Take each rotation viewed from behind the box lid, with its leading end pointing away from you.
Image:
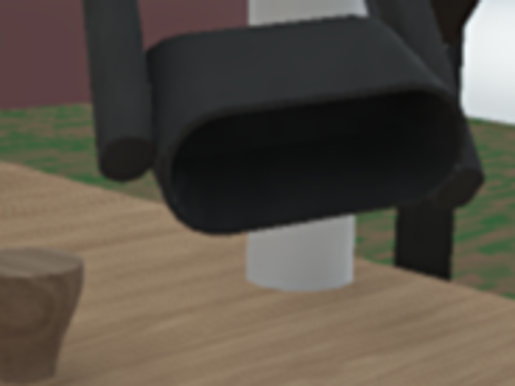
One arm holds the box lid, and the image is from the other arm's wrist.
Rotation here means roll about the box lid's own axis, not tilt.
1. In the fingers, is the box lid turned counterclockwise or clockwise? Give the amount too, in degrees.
Clockwise, 15°

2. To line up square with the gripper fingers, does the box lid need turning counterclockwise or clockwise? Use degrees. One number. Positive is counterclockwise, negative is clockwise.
15
